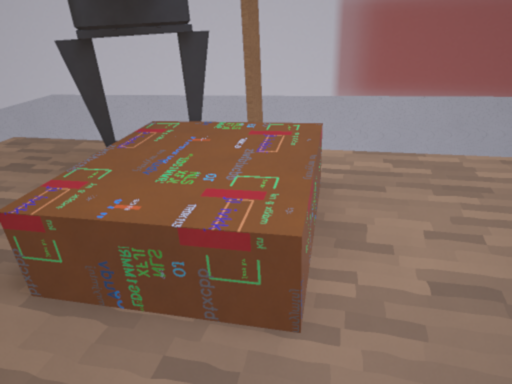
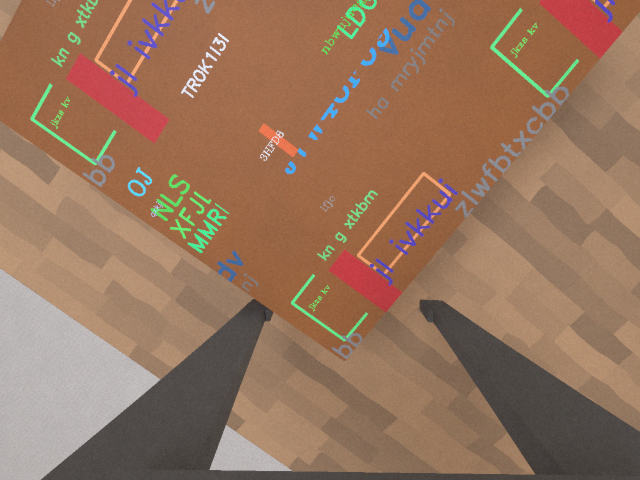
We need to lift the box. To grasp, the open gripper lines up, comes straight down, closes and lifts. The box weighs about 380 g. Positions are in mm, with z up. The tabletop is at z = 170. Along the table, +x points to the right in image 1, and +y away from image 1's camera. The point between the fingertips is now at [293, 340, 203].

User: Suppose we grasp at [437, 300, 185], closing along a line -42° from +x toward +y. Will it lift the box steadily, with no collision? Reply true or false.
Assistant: false
